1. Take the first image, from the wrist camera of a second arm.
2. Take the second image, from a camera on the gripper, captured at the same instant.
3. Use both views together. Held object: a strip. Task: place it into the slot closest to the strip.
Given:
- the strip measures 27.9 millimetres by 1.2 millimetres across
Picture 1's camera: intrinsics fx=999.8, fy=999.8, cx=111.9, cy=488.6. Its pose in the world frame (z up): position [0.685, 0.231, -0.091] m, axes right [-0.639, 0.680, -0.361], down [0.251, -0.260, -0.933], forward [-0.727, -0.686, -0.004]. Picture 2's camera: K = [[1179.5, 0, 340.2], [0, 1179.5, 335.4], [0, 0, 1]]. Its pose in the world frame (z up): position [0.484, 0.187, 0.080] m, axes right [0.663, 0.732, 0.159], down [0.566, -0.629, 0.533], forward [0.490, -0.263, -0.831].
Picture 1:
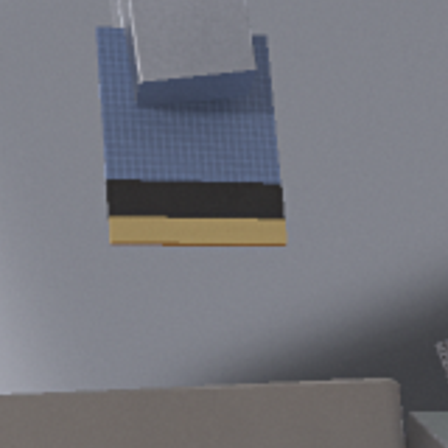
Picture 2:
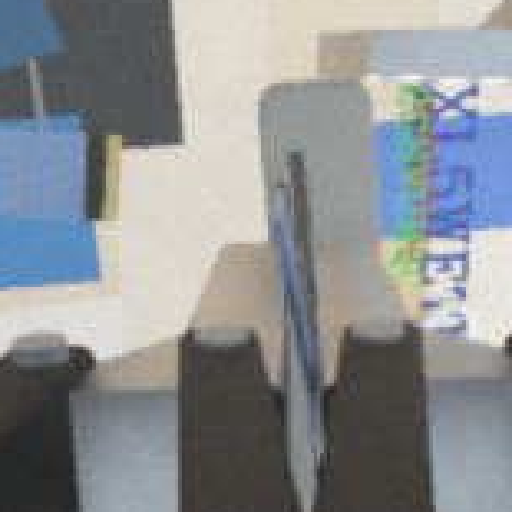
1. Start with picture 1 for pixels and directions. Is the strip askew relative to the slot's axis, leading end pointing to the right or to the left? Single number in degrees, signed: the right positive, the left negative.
0.1

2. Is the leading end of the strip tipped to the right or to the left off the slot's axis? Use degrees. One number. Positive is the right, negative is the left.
0.1

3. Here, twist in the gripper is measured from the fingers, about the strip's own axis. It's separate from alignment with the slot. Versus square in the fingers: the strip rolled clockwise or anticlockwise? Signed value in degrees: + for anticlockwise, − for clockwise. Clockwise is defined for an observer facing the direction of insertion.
8.3

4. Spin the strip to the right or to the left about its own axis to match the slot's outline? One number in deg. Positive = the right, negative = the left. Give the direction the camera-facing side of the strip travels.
-5.9
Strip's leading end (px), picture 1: (200, 244)
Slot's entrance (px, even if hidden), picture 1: (215, 404)
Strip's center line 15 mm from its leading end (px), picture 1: (192, 152)
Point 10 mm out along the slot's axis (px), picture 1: (210, 339)
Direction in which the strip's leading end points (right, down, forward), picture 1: [0.07, 0.99, -0.14]
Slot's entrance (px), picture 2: (303, 242)
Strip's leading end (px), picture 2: (300, 276)
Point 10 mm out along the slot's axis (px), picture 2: (303, 253)
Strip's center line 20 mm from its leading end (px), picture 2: (300, 310)
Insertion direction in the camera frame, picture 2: [-0.03, -0.26, 0.97]
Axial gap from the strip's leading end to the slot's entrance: 25.1 mm
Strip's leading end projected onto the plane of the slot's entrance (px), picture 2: (300, 243)
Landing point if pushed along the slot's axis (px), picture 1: (213, 404)
